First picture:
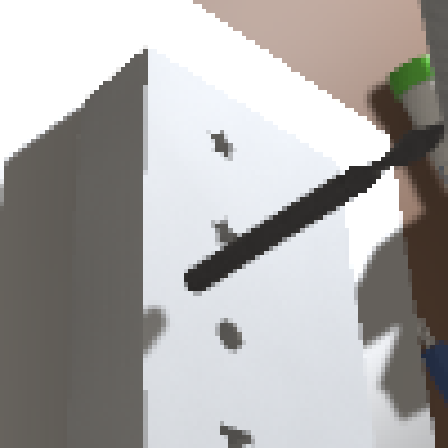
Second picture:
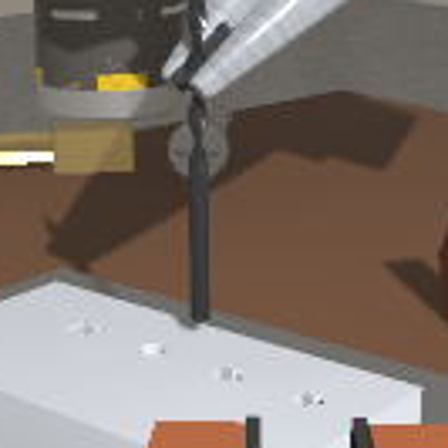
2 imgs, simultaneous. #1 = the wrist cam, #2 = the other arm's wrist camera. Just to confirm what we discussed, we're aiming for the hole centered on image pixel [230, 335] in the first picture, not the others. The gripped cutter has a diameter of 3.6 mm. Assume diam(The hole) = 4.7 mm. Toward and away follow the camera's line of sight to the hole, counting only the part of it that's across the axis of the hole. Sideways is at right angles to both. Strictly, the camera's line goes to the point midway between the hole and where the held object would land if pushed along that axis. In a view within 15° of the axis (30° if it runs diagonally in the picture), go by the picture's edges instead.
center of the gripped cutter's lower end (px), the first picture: (191, 283)
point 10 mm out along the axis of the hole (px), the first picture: (280, 305)
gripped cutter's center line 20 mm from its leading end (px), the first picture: (298, 215)
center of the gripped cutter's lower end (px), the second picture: (200, 319)
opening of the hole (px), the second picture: (152, 350)
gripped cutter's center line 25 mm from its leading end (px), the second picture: (198, 189)
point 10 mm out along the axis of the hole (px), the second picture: (151, 298)
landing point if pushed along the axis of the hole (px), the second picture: (200, 337)
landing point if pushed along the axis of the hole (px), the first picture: (174, 294)
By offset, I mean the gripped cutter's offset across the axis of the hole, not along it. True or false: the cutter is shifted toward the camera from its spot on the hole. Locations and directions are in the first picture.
True
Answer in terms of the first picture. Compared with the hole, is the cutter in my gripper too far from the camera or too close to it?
It's too close to the camera.
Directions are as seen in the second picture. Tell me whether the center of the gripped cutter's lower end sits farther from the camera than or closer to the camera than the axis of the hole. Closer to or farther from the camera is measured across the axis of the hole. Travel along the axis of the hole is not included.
farther
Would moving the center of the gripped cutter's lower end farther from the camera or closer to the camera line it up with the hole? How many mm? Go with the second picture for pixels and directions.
6.0 mm closer
